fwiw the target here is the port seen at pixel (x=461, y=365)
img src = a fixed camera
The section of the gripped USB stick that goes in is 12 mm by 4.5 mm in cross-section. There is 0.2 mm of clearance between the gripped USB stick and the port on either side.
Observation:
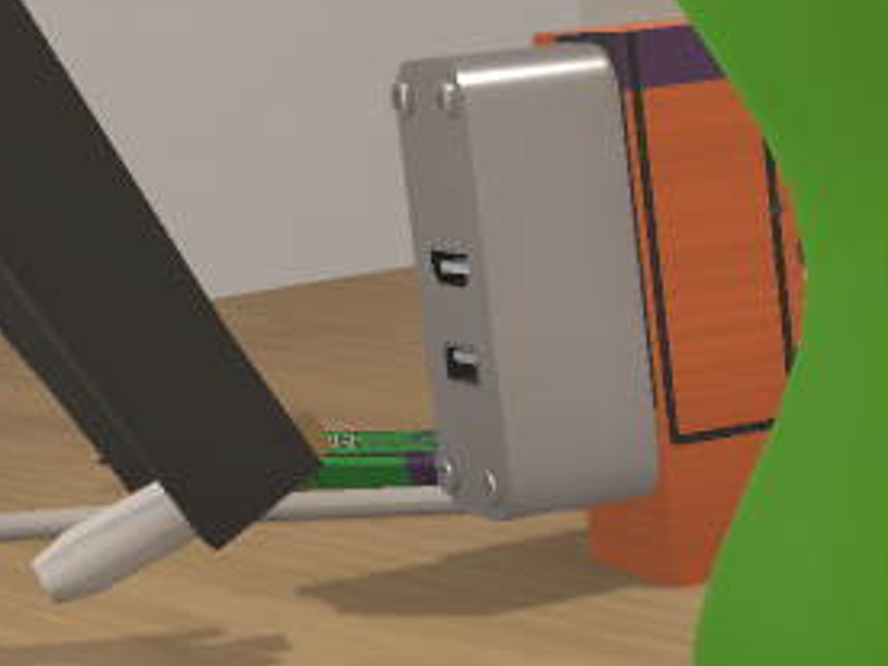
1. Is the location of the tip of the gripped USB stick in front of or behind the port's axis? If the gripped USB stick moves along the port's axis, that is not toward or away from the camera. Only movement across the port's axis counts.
In front

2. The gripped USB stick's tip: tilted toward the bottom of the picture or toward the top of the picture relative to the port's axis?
Up

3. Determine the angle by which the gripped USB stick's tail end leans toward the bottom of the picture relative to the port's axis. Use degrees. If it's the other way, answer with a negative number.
+20

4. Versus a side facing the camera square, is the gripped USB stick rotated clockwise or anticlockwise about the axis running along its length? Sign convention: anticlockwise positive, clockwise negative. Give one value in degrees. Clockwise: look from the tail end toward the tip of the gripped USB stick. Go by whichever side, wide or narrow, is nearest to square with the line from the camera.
-12

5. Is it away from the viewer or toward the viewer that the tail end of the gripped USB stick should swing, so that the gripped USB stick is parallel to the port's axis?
Toward

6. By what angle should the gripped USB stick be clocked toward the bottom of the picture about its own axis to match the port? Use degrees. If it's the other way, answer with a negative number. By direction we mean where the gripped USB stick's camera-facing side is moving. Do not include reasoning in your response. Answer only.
0

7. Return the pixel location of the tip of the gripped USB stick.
(320, 428)

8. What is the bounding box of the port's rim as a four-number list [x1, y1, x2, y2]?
[444, 345, 479, 385]

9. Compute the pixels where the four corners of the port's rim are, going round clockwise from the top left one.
(444, 345), (475, 351), (479, 385), (448, 378)

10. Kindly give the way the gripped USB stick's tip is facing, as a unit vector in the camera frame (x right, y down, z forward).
[0.84, -0.50, 0.21]

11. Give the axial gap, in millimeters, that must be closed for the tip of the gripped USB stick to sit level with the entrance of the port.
25 mm

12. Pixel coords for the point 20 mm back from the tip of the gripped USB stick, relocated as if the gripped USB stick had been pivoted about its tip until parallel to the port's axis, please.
(183, 451)

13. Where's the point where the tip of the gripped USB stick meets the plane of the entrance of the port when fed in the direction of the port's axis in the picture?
(483, 401)
